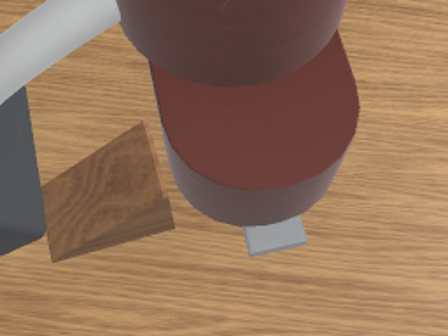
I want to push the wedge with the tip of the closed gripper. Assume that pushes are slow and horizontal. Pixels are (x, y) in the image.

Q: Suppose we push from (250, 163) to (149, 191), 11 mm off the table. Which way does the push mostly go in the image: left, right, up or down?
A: left

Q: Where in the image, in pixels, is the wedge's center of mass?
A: (119, 193)

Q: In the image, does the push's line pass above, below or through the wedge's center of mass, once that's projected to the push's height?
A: Through it

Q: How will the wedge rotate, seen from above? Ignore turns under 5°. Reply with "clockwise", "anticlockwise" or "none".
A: none
